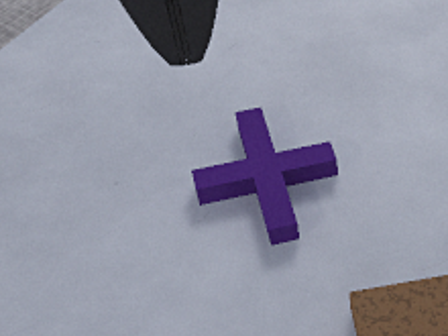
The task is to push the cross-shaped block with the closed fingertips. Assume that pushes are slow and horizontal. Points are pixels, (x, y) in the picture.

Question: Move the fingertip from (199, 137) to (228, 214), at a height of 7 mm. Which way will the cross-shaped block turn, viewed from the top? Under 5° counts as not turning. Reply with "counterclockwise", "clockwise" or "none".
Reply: counterclockwise
